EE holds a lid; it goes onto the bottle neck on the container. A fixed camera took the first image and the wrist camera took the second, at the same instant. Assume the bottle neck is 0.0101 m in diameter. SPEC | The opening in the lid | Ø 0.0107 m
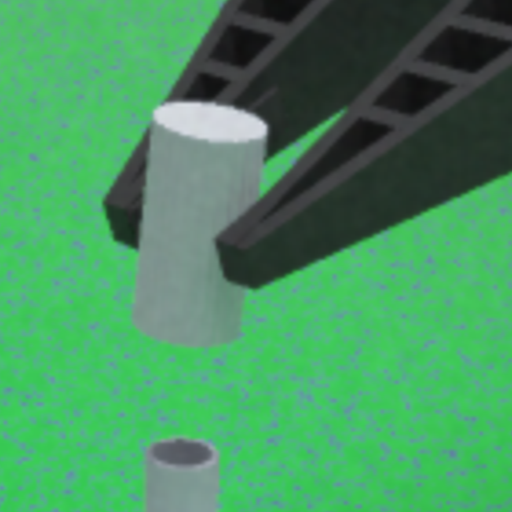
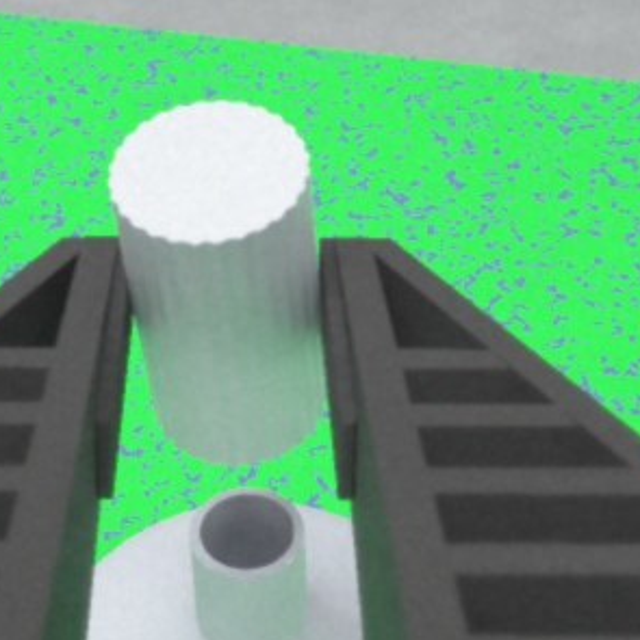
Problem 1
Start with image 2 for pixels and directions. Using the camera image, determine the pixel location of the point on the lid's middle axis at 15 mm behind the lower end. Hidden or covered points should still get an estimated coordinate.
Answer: (222, 271)

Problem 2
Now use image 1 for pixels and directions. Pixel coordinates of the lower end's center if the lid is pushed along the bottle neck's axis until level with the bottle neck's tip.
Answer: (181, 453)

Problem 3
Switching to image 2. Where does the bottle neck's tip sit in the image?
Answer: (247, 531)

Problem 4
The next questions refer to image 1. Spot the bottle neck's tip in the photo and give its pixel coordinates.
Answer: (182, 452)

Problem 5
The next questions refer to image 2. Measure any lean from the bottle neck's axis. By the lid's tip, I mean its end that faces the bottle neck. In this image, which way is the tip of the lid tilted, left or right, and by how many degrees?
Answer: Right, 3 degrees

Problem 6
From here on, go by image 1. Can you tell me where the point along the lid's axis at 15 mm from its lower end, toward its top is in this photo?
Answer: (200, 209)

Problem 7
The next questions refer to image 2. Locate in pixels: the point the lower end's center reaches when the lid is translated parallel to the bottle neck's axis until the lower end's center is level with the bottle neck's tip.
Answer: (247, 529)

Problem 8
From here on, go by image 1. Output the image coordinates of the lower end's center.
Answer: (186, 325)

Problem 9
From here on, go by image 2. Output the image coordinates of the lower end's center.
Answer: (240, 395)

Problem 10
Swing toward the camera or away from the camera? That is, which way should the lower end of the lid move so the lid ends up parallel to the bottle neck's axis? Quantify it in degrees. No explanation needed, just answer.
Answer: 4° toward

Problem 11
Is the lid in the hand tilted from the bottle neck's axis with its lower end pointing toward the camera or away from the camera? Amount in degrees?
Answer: 4° away

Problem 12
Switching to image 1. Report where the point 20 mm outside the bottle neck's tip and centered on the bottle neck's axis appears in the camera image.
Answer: (187, 306)

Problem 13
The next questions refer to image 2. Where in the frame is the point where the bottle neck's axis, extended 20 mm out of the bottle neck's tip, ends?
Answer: (239, 375)
